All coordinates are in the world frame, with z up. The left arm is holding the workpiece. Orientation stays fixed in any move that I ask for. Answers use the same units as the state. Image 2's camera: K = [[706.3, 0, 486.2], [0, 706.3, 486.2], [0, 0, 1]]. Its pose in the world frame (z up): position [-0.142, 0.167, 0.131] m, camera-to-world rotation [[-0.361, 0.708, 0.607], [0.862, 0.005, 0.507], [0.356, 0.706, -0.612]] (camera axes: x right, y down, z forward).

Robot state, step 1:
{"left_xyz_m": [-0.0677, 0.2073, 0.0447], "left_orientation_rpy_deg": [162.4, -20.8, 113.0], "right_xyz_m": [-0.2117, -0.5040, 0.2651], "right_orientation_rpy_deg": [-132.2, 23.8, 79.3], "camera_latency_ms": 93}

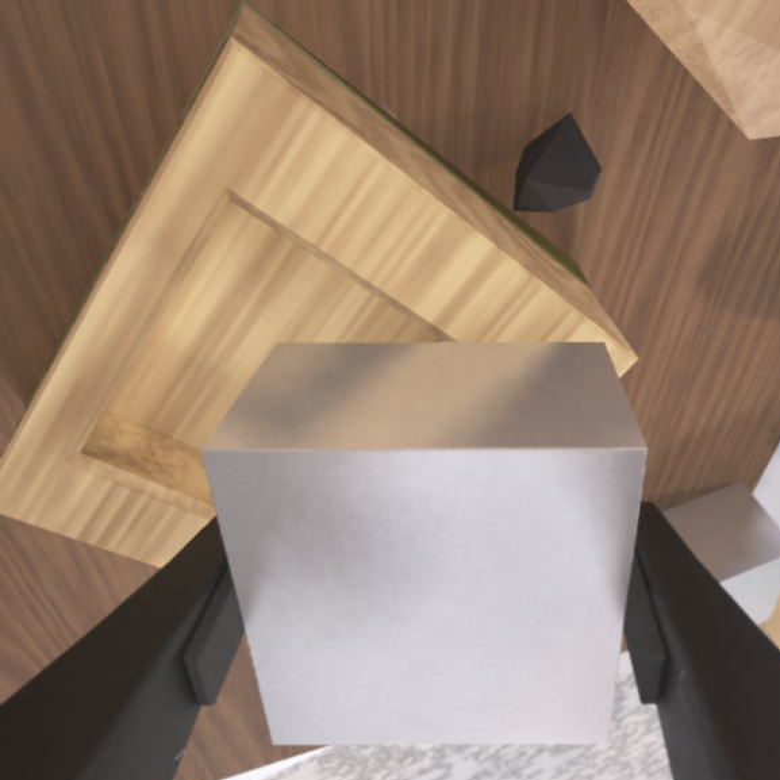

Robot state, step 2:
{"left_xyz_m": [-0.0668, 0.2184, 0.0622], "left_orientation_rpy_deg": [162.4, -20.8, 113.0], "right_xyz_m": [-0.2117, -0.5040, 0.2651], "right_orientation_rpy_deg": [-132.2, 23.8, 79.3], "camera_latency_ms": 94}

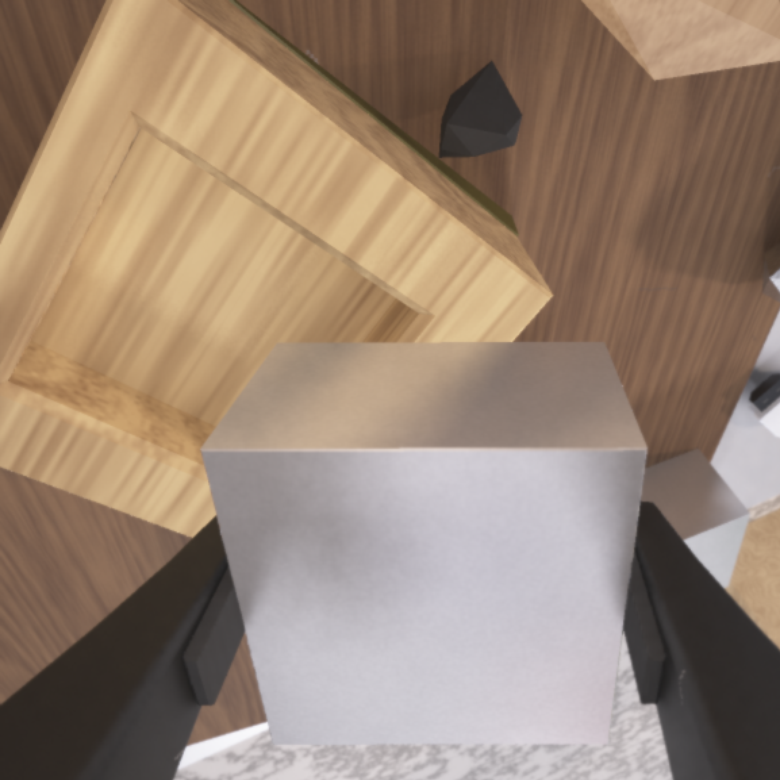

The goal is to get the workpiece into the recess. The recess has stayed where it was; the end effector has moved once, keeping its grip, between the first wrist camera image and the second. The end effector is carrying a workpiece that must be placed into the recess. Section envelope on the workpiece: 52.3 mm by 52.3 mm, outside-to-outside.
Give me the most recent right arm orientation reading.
[-132.2, 23.8, 79.3]
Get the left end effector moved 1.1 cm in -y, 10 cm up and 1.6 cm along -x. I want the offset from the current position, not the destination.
[-0.0160, -0.0110, 0.1000]
